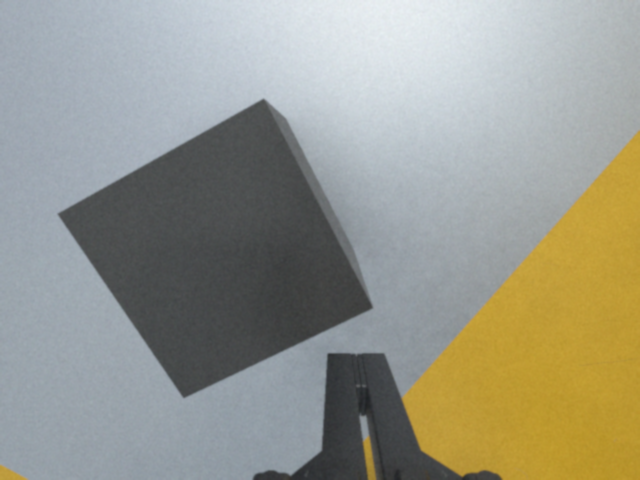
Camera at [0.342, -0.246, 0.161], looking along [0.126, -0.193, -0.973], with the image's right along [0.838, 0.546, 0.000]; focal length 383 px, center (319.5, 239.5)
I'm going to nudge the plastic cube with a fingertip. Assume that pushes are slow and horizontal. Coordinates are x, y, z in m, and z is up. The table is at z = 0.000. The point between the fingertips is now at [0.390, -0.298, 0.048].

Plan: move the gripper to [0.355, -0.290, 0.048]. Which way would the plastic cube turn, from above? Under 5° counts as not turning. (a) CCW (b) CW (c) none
c

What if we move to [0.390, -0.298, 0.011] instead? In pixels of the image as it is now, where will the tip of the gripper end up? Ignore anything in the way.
[347, 319]

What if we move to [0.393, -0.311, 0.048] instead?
[340, 401]
